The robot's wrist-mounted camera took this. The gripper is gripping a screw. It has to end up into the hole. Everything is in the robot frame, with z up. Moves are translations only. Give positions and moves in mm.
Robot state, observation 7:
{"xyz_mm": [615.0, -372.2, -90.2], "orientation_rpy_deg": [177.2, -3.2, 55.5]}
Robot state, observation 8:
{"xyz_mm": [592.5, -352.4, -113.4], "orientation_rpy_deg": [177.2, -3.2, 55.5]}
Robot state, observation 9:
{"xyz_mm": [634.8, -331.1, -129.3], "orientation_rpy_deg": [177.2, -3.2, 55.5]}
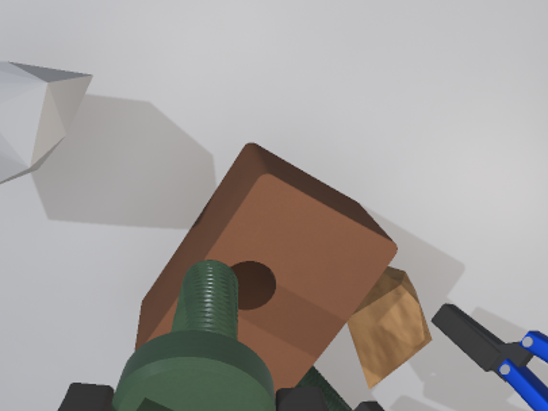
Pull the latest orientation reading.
[177.2, -3.2, 55.5]
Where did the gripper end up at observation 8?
[592.5, -352.4, -113.4]
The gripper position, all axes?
[634.8, -331.1, -129.3]
